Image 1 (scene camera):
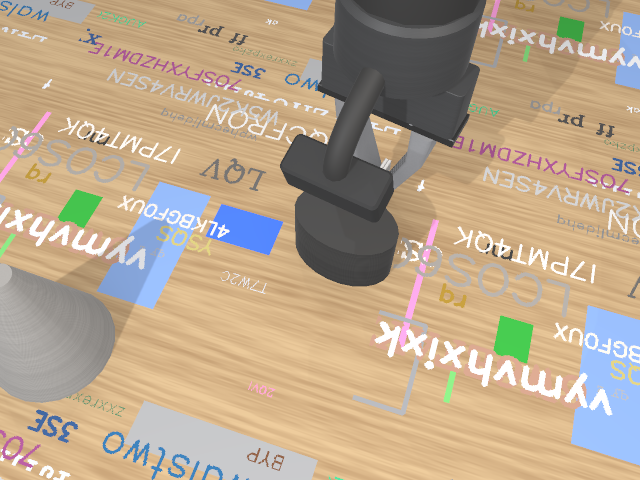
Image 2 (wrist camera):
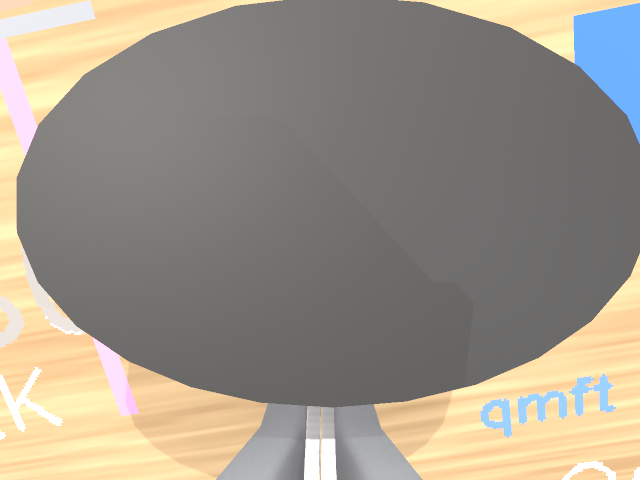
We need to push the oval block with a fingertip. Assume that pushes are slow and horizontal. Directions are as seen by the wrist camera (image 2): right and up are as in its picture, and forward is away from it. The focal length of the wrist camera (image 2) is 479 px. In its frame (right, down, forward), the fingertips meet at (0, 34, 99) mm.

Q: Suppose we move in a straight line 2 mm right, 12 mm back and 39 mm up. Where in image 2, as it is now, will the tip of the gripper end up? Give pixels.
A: (330, 214)

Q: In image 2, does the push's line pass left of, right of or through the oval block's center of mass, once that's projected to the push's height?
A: Through it

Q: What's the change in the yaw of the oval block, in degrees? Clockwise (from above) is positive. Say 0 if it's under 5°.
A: 0
